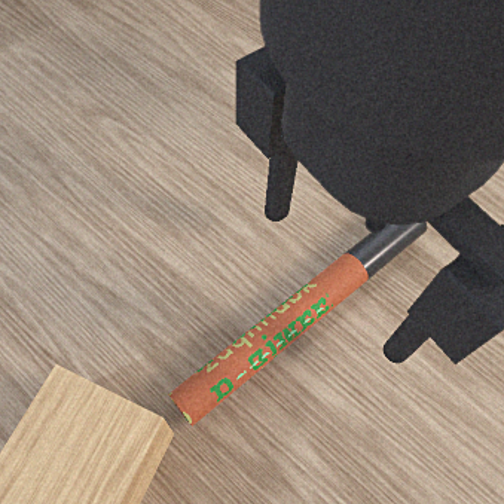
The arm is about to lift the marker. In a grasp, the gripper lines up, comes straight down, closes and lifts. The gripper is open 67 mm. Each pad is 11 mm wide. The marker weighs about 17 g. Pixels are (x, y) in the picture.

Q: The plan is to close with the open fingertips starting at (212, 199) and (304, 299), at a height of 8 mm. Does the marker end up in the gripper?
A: No
